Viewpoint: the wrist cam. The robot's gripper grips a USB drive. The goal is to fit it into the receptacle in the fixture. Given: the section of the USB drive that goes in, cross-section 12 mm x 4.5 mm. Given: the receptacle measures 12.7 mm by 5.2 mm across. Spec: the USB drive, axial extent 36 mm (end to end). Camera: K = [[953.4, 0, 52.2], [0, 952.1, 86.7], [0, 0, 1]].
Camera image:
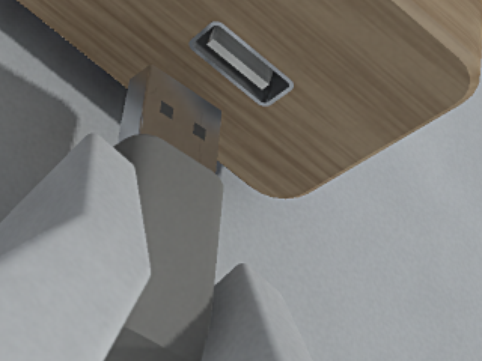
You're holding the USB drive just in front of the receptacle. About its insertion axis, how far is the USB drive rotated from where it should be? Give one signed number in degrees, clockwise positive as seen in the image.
+4.0°

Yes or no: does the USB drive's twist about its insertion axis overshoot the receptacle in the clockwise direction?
Yes

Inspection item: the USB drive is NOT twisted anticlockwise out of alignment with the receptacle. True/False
True

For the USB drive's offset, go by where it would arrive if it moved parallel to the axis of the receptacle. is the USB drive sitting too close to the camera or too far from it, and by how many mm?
too far from the camera, 3 mm

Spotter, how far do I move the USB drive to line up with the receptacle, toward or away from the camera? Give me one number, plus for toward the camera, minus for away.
+3 mm

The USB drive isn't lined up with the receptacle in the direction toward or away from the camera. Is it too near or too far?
Too far

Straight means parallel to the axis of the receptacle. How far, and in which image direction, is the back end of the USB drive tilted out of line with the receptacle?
11.0° to the right

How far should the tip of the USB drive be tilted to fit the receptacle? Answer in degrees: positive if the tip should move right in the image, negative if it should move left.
+11.0°

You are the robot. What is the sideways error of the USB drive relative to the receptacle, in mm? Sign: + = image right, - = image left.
-6 mm

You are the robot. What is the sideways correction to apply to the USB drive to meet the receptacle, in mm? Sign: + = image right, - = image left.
+6 mm

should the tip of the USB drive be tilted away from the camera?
yes

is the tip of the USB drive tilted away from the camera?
no
